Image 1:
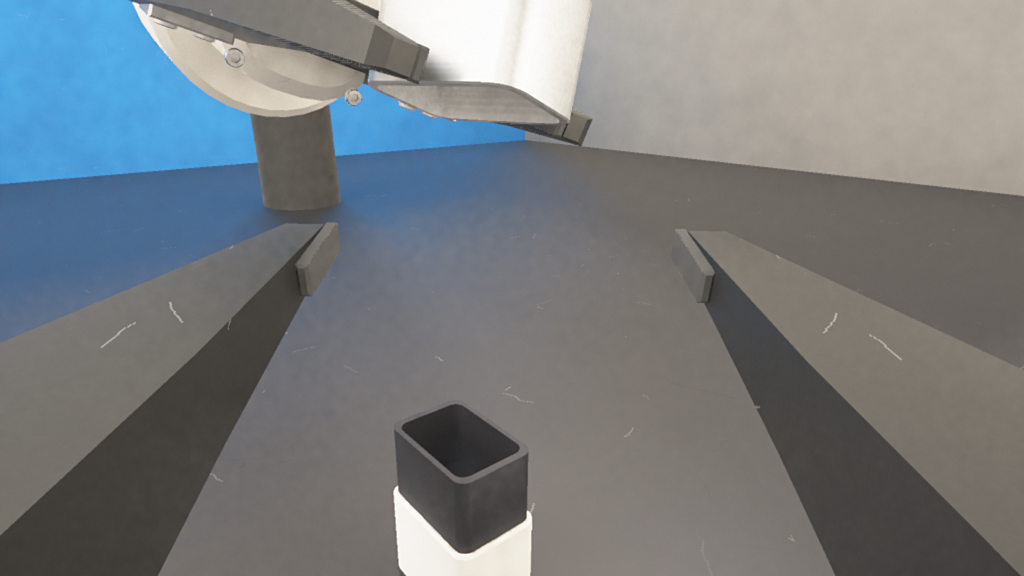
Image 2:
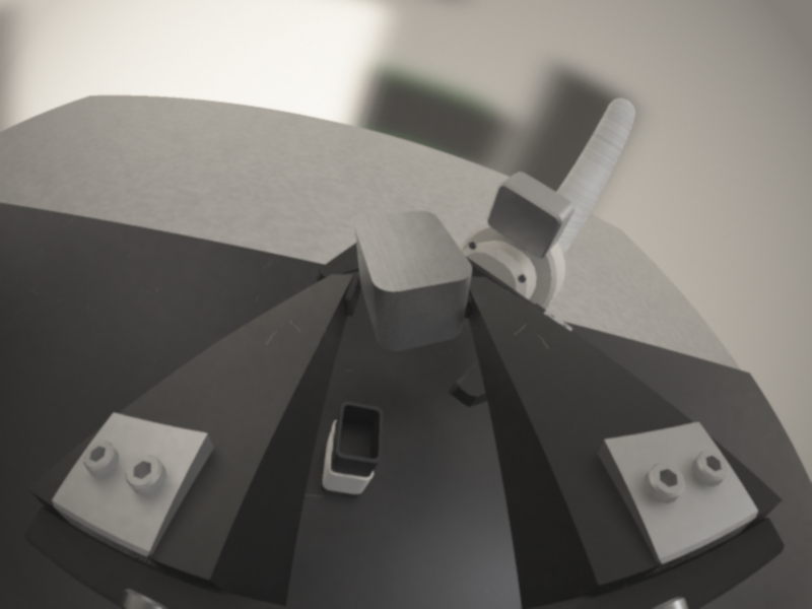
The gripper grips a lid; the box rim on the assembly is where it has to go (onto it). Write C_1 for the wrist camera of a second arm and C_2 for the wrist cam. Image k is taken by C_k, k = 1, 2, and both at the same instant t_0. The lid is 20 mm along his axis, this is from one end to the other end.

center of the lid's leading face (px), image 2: (408, 303)
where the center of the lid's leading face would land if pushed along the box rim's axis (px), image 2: (356, 424)
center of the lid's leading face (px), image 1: (468, 104)
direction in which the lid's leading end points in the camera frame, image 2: [-0.02, 0.71, 0.71]
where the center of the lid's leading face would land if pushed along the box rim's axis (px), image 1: (473, 440)
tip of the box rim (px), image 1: (459, 437)

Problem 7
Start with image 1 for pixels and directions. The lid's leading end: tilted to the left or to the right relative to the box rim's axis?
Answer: left

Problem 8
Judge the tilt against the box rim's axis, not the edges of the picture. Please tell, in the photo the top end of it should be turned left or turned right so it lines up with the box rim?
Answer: left
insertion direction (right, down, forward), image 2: [-0.32, 0.73, 0.60]

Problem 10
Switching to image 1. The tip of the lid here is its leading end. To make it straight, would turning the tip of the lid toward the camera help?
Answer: No

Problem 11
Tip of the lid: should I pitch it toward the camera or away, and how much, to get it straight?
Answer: Away, 15°
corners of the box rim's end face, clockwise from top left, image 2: (342, 400), (382, 407), (381, 463), (335, 456)

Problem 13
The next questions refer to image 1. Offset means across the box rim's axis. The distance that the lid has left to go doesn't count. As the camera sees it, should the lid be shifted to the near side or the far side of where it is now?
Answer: the far side

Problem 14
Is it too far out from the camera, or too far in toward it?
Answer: Too far in toward the camera, 1.4 mm.

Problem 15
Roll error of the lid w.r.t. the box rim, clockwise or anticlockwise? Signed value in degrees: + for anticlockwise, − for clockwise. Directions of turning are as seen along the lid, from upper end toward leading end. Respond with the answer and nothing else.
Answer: 16
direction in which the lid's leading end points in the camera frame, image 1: [-0.18, 0.98, 0.07]

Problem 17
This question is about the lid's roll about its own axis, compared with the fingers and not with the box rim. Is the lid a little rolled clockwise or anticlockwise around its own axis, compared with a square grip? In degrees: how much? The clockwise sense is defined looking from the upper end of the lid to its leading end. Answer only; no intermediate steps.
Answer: anticlockwise, 17 degrees
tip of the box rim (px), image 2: (360, 430)
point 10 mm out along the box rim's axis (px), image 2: (365, 419)
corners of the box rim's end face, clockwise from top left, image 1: (389, 424), (457, 397), (534, 450), (460, 487)
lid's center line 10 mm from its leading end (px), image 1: (478, 47)
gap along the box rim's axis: 68.4 mm
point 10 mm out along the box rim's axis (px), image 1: (457, 396)

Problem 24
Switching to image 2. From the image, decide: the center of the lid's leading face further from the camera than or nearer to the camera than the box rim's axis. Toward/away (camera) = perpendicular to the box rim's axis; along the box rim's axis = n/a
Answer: further

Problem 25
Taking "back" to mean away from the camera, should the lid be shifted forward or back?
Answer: forward
